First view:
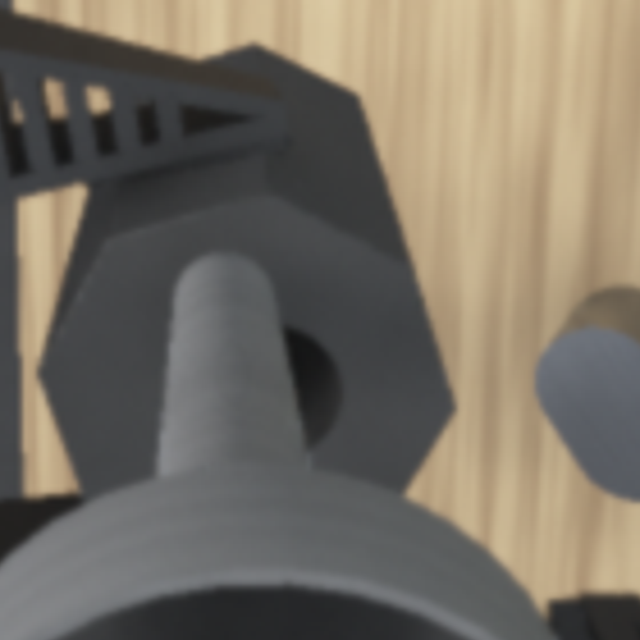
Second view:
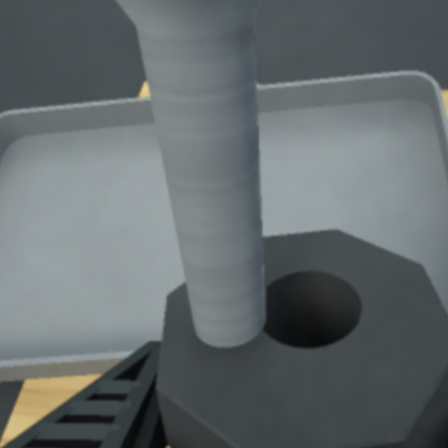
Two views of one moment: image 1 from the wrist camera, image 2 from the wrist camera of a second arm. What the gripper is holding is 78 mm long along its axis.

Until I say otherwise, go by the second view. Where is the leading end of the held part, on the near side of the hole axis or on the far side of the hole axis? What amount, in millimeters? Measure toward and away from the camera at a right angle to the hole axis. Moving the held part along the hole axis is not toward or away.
1.5 mm to the near side
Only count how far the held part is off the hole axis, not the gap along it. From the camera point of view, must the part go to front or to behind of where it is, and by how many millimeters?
To behind, 1.5 mm
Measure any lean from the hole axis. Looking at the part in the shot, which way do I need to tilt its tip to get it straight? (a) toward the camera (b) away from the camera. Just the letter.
b
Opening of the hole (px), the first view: [267, 393]
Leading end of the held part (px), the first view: [224, 299]
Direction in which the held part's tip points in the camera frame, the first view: [-0.01, -0.23, 0.97]
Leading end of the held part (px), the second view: [230, 320]
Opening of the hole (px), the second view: [308, 306]
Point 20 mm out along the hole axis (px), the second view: [306, 196]
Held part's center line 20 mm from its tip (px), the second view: [217, 205]
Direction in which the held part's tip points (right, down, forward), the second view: [0.02, 0.90, 0.44]
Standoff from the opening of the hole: 0.3 mm
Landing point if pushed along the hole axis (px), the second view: [230, 321]
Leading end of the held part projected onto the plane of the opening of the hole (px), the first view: [224, 298]
